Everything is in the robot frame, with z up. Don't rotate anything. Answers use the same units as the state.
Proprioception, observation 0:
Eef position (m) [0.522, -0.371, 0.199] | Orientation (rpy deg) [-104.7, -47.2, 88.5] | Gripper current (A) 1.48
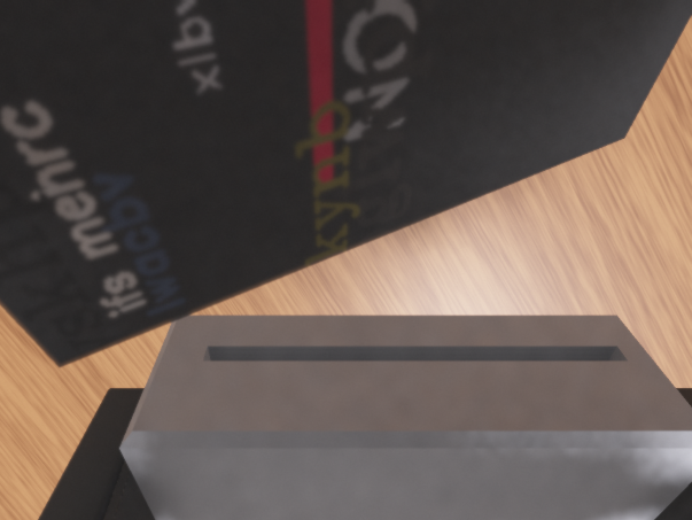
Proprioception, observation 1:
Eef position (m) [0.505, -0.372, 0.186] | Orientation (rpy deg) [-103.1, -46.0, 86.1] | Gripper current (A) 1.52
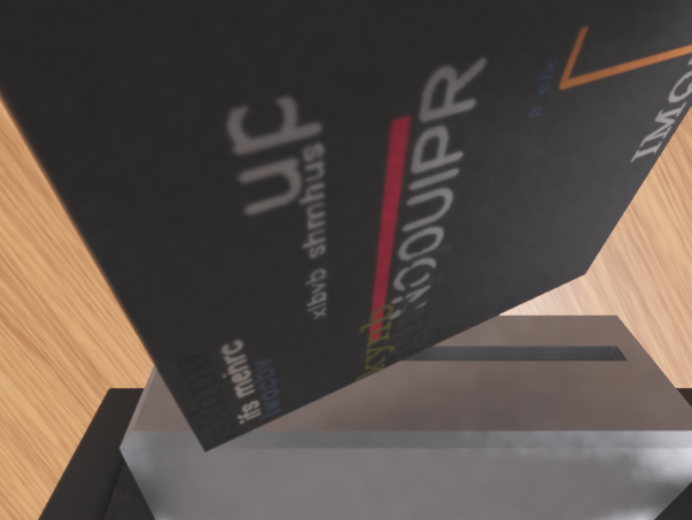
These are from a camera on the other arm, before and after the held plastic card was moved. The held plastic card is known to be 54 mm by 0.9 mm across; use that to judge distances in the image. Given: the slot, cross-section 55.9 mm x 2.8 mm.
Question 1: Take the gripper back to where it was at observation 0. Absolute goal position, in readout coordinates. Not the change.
[0.522, -0.371, 0.199]
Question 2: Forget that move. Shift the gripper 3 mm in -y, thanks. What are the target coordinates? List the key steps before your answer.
Now at [0.505, -0.372, 0.186]
Move by [0.000, -0.003, 0.000]
x: 0.505 + 0.000 = 0.505
y: -0.372 - 0.003 = -0.375
z: 0.186 + 0.000 = 0.186
Answer: [0.505, -0.375, 0.186]
